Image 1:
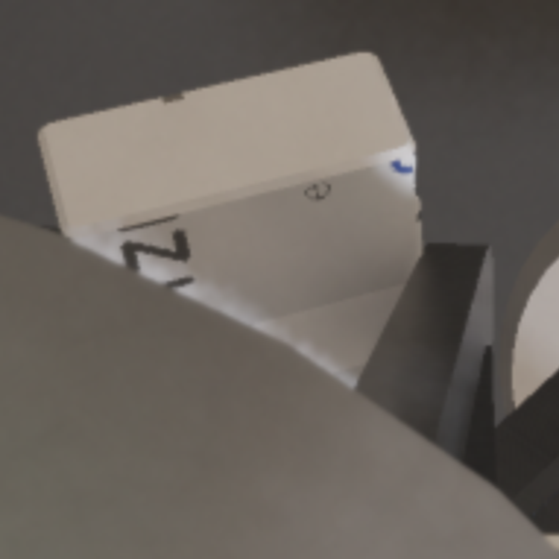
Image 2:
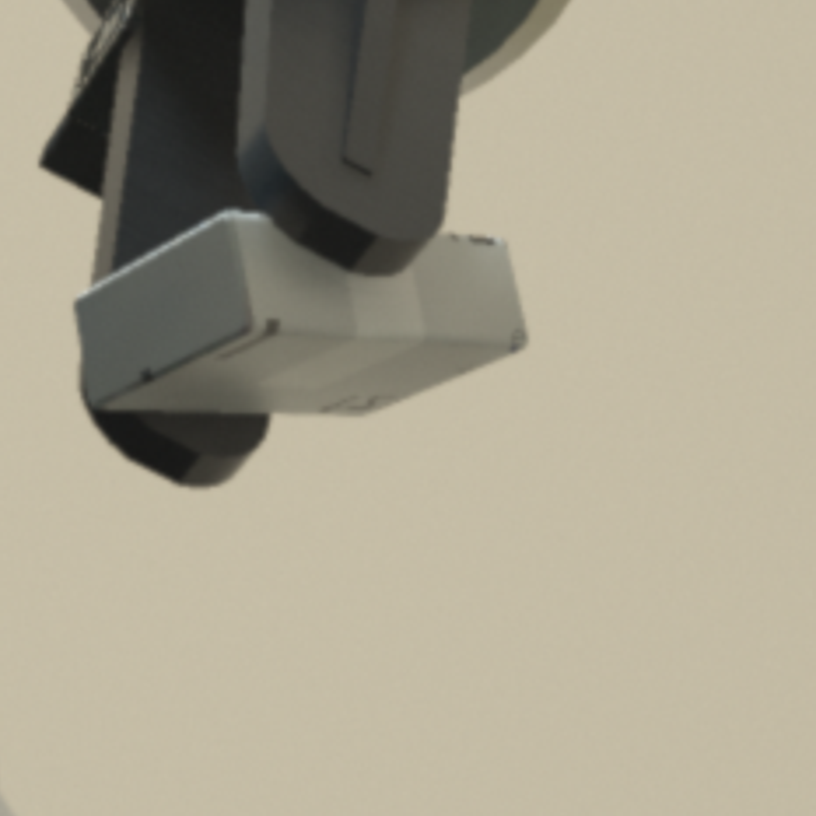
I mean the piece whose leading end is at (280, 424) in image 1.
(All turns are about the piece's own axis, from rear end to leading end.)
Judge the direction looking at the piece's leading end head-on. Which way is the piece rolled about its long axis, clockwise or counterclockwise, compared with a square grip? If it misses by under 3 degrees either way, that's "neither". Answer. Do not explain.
Clockwise
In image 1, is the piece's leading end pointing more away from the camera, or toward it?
Away
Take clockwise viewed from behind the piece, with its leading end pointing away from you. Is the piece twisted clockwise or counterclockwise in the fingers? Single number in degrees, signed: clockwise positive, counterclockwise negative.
-23
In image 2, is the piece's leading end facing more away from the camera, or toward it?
Toward
